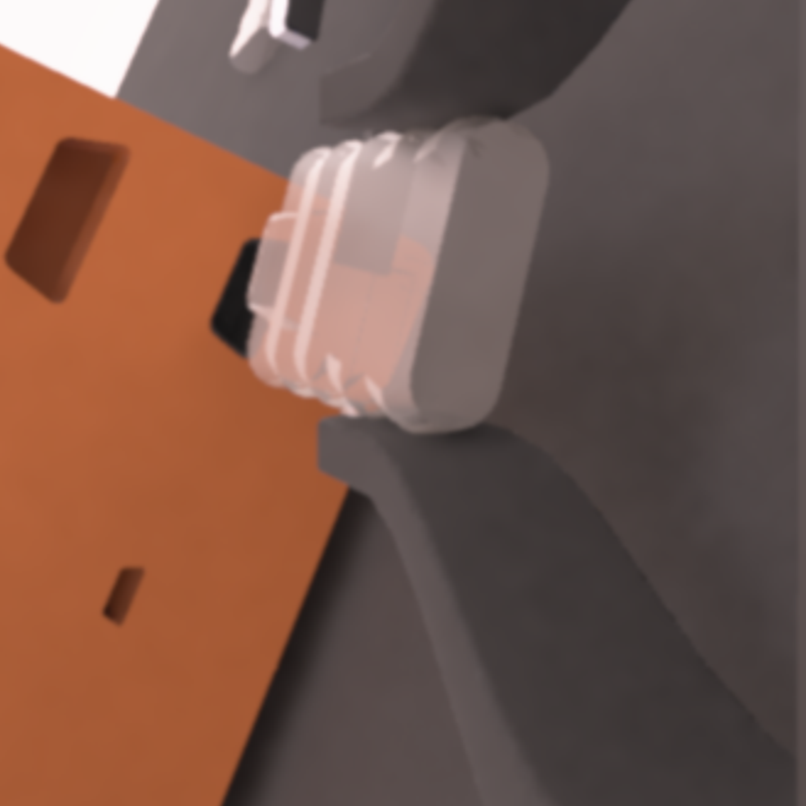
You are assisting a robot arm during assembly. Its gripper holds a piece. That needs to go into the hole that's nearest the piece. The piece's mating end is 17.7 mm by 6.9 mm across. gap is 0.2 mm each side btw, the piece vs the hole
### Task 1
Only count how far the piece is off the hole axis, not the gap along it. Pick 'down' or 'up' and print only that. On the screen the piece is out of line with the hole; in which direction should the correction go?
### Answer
down
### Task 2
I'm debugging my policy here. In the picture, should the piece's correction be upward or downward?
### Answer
Downward
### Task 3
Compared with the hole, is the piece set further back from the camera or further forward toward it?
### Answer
Further back
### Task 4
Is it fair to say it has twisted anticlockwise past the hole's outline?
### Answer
Yes
